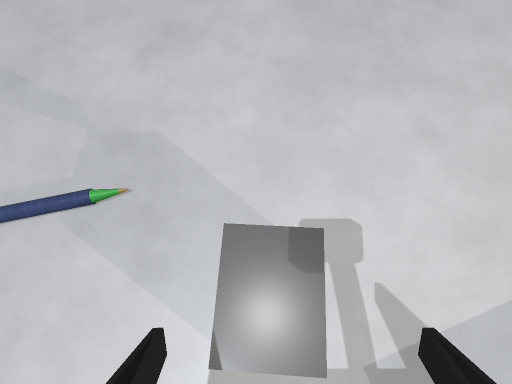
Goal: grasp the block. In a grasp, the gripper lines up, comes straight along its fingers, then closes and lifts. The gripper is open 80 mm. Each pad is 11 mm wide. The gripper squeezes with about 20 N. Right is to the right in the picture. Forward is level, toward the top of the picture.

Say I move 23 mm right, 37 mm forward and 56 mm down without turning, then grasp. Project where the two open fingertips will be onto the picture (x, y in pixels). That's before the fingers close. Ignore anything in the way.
(247, 256) and (399, 255)

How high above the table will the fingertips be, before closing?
40 mm

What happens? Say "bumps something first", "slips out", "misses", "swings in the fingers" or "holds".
bumps something first

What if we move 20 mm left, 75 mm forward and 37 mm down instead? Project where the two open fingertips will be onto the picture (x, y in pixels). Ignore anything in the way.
(165, 178) and (317, 175)

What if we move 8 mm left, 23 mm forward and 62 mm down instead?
(191, 285) and (341, 284)

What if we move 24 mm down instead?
(184, 337) and (390, 336)

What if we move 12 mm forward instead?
(169, 301) and (412, 300)

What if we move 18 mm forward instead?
(171, 282) and (408, 280)

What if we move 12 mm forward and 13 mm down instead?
(179, 302) and (397, 302)

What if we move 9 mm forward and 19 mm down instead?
(183, 312) and (391, 311)

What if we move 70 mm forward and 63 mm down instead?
(211, 203) and (346, 201)
